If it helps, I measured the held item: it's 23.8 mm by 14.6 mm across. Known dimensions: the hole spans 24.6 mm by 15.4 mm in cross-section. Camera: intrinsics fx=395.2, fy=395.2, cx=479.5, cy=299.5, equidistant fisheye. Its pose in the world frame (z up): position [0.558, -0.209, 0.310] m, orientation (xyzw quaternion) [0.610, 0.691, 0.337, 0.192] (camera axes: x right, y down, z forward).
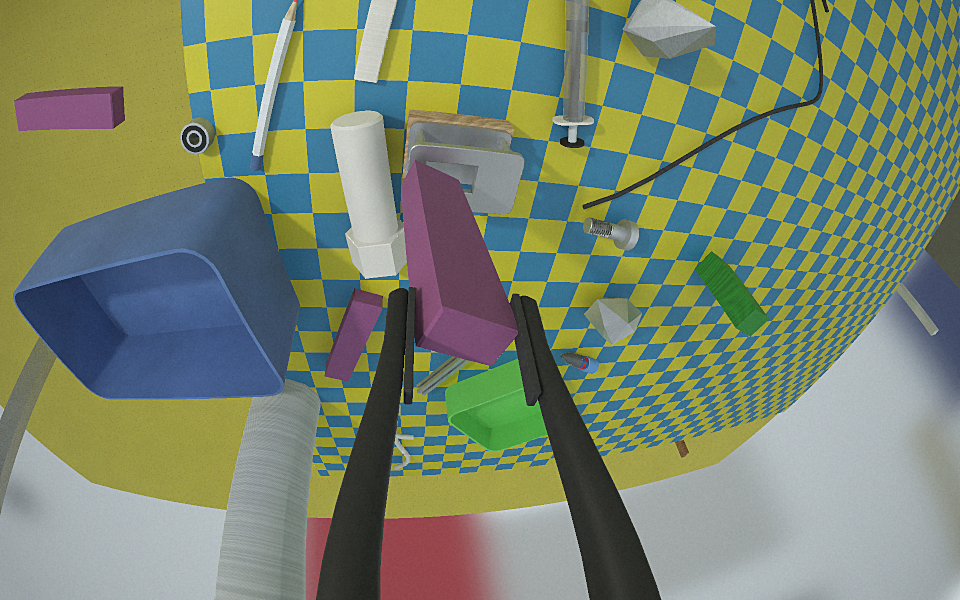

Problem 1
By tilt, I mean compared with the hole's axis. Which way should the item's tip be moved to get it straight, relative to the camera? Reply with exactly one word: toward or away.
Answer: toward

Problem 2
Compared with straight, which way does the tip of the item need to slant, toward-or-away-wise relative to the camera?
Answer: Toward the camera

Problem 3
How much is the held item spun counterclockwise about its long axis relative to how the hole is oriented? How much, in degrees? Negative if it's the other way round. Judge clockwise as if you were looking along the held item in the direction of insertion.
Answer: -22

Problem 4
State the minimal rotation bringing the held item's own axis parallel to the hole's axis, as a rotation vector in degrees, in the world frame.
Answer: [2, 6, 0]

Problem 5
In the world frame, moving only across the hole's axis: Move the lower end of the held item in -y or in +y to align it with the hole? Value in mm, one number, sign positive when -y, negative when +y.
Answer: -10.2

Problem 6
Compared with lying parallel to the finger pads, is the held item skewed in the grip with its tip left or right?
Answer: Left

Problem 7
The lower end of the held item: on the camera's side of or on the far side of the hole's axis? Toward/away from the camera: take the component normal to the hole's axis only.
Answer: Camera's side

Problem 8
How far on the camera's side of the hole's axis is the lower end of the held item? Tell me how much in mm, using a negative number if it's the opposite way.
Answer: 2.1

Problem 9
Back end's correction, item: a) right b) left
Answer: b

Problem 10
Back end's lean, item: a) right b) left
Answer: a

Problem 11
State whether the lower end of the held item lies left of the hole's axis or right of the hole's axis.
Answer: Left

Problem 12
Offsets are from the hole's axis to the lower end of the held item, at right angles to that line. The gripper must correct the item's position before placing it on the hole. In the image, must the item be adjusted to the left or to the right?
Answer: To the right

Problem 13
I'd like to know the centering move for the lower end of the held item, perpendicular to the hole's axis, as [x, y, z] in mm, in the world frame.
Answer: [-0.5, 10.2, 0.0]

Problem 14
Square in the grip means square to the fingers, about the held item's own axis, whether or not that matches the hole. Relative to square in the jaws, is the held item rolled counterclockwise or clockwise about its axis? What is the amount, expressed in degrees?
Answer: Clockwise, 23 degrees

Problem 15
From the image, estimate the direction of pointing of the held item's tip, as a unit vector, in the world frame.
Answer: [0.10, -0.04, -0.99]
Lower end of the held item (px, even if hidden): (429, 181)
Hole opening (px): (450, 178)
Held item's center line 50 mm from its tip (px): (442, 232)
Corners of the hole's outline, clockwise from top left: (427, 162), (477, 166), (471, 193), (423, 189)
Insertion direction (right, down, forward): [-0.14, -0.70, 0.70]
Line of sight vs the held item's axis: 23 degrees
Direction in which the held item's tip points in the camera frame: [-0.20, -0.63, 0.75]
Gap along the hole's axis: 4.9 mm
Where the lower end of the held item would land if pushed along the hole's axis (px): (429, 177)
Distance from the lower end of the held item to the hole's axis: 10.2 mm
